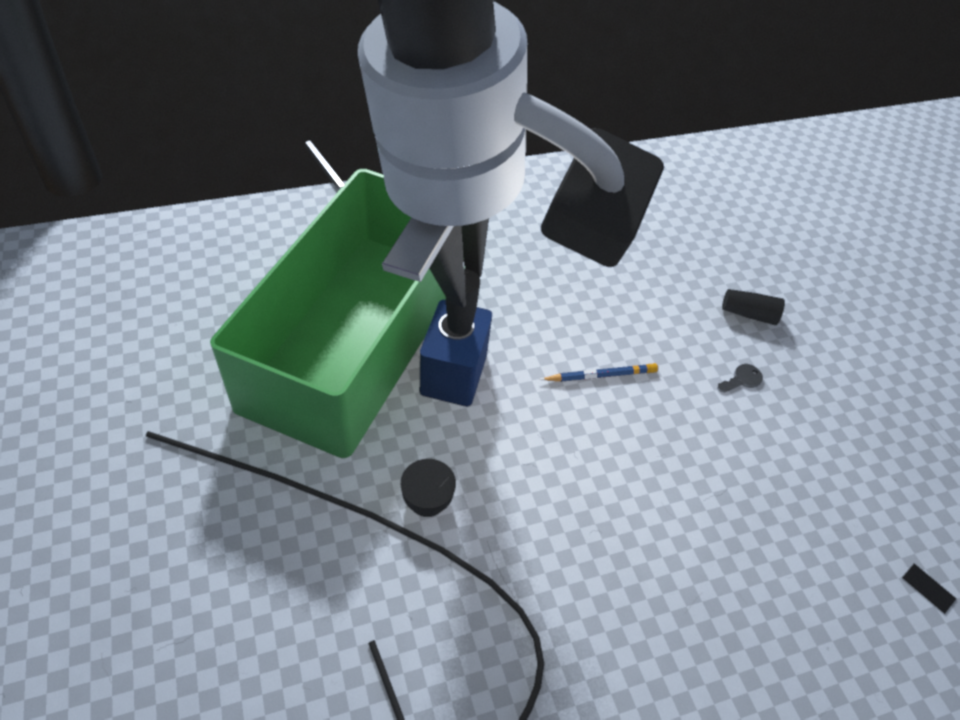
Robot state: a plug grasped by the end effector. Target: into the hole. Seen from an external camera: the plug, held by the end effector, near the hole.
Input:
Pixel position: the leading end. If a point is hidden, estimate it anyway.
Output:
(459, 325)
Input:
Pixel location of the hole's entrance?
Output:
(456, 325)
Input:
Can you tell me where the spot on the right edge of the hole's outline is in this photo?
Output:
(472, 326)
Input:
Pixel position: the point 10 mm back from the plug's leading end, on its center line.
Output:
(460, 315)
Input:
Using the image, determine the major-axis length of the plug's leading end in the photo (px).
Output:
25
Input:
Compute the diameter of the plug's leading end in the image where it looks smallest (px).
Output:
19
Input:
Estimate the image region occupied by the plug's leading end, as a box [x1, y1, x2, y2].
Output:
[447, 315, 472, 334]
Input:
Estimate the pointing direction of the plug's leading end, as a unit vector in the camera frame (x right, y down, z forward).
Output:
[-0.07, 0.62, 0.78]
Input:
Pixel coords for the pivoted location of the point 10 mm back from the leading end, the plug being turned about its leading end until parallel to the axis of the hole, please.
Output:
(460, 315)
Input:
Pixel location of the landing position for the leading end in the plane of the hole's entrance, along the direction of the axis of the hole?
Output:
(459, 326)
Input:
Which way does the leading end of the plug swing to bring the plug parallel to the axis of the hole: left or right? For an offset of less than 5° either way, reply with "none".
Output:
none
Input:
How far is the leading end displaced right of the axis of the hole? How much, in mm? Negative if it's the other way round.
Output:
2.3
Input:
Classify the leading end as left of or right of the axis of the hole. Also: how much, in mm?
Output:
2.3 mm right
